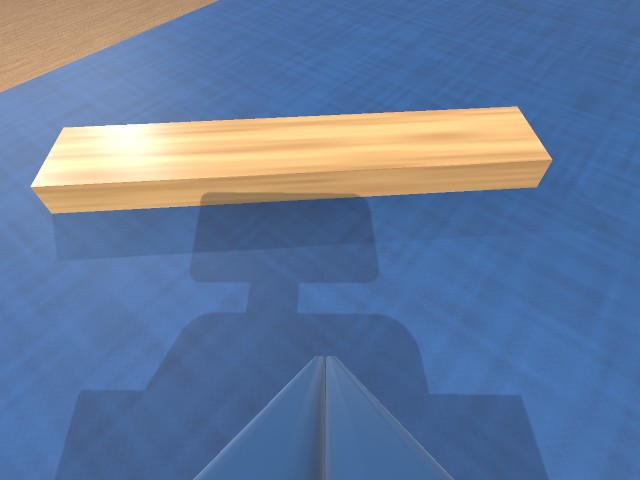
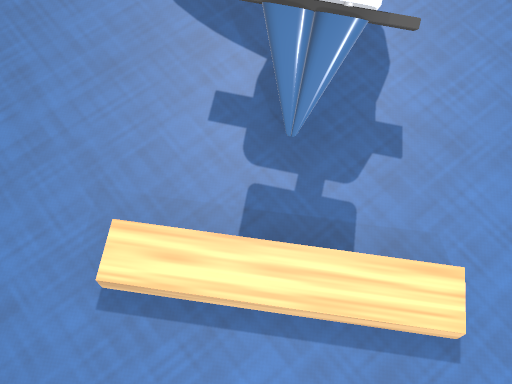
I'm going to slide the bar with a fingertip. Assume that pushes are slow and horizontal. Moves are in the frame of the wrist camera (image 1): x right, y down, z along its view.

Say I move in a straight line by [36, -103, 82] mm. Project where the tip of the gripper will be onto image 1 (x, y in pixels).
[401, 88]

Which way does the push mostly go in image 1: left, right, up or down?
up

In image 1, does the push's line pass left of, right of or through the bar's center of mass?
Right of it

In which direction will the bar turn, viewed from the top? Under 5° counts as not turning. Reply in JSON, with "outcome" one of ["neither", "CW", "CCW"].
{"outcome": "CCW"}

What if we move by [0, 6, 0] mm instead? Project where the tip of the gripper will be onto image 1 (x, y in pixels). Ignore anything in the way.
[325, 389]

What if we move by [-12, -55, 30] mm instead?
[289, 172]

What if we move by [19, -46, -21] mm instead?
[418, 178]

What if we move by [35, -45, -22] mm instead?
[501, 179]

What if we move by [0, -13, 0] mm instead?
[325, 315]
